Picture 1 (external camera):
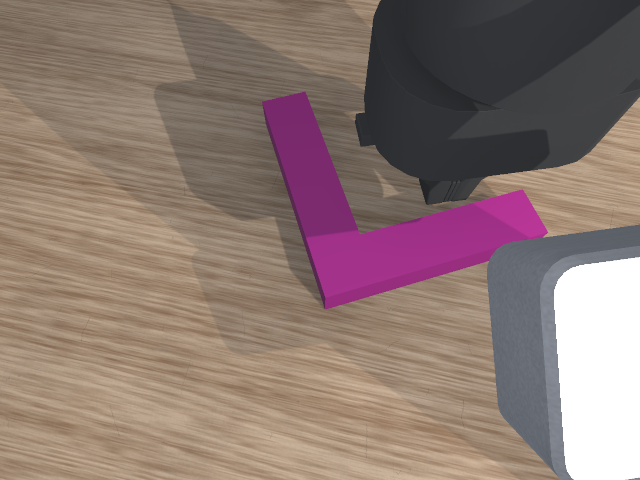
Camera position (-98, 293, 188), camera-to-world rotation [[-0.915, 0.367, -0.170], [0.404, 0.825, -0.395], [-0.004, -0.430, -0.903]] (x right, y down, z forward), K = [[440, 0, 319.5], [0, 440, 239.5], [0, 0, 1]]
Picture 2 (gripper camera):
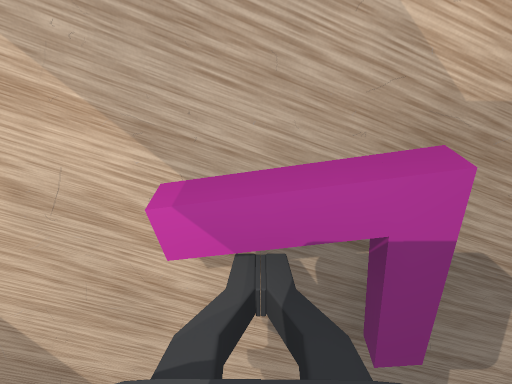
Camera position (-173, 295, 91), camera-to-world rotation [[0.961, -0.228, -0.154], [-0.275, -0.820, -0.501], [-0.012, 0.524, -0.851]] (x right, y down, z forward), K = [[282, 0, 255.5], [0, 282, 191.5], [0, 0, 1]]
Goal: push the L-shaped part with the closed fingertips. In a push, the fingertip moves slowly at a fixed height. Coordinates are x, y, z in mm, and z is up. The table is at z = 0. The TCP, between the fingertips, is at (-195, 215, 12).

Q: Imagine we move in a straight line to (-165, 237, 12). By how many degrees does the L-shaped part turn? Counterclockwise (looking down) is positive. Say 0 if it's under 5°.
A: -20

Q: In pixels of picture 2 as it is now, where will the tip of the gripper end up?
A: (328, 205)
